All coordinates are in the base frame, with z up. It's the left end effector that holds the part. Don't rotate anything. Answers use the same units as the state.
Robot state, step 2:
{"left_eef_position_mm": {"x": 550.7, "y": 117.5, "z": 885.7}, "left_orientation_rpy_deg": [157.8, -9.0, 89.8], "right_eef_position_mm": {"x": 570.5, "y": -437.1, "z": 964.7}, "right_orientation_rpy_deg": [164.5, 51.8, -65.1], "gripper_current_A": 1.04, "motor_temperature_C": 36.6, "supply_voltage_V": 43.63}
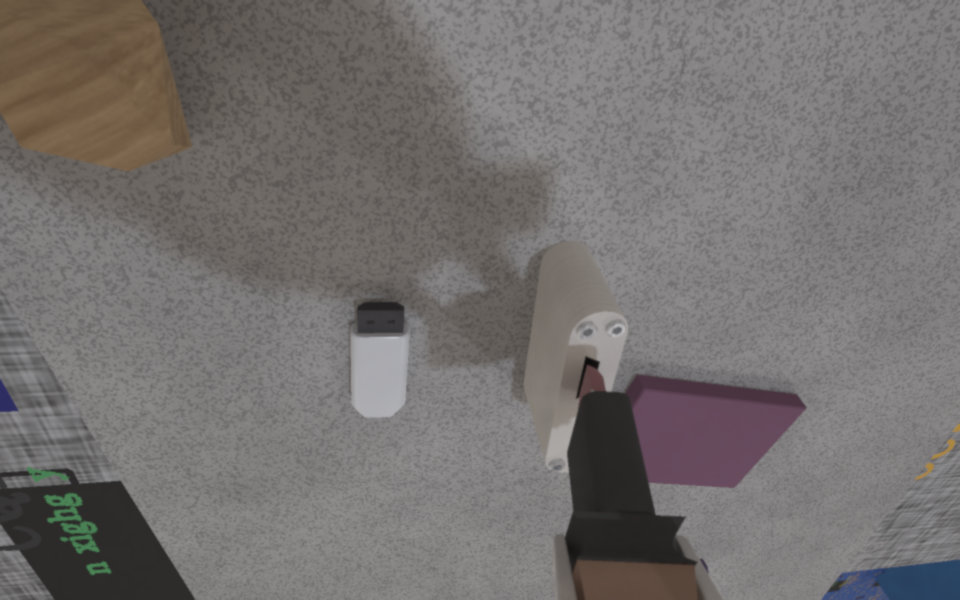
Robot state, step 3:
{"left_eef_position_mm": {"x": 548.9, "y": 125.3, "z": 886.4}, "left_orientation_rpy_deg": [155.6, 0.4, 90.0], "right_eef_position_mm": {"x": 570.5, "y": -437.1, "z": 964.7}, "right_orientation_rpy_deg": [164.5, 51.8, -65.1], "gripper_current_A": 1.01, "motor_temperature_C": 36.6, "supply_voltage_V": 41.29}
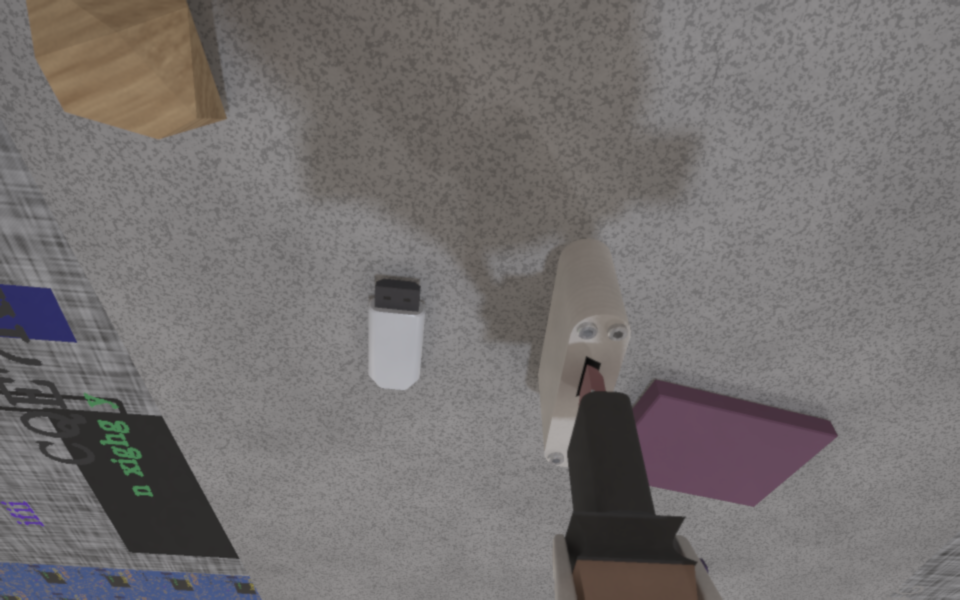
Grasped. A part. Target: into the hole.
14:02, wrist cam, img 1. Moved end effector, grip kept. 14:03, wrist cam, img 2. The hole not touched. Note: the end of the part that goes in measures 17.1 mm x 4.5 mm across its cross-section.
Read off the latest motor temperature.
36.6 C
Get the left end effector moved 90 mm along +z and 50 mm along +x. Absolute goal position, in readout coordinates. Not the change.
{"x": 598.9, "y": 125.3, "z": 976.4}
